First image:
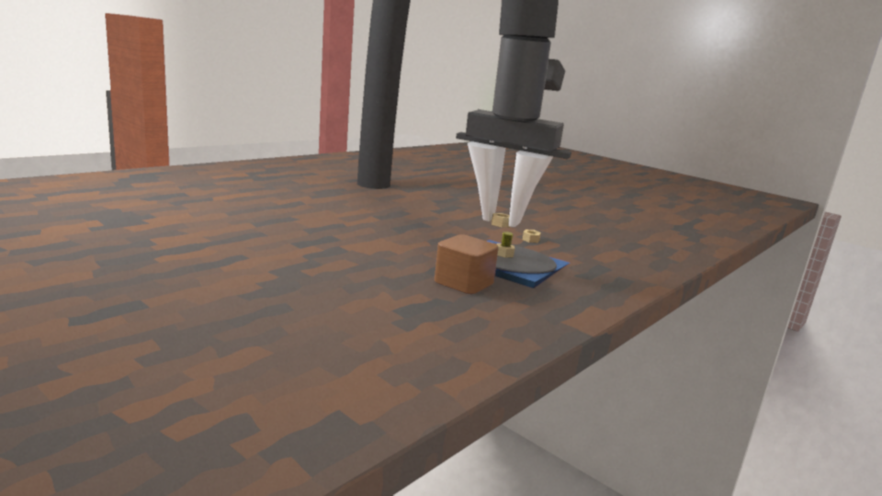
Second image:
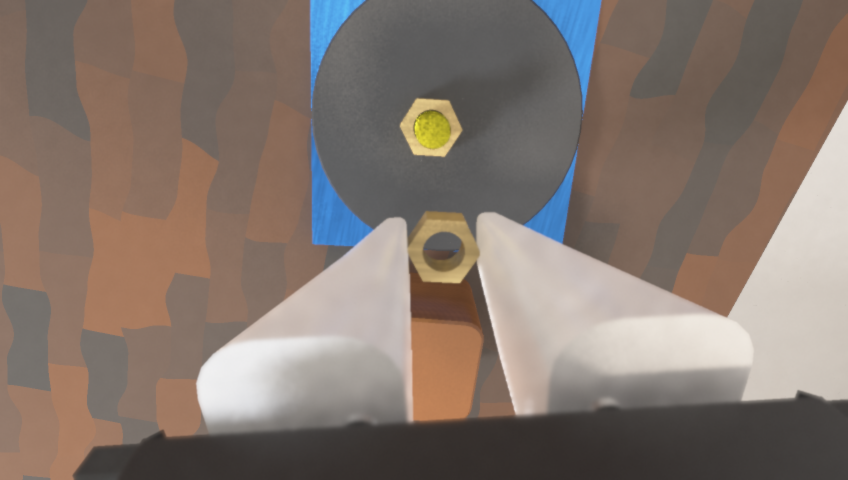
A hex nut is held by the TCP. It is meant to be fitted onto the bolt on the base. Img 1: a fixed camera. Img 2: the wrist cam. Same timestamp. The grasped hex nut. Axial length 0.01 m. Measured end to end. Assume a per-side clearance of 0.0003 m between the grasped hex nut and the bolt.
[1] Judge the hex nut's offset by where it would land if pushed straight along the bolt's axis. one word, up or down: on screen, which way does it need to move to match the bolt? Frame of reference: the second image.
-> up
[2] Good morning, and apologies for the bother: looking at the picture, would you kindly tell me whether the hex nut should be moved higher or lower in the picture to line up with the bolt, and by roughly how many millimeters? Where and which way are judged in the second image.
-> Higher, by 32.7 mm
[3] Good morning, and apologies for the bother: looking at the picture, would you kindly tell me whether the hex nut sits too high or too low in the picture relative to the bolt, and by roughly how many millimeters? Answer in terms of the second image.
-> Too low, by 32.7 mm
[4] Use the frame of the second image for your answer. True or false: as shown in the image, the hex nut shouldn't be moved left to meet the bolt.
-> False
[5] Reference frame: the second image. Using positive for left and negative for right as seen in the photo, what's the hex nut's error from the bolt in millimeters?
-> -2.1 mm
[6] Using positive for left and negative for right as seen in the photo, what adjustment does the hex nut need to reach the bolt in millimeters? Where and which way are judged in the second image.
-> +2.1 mm
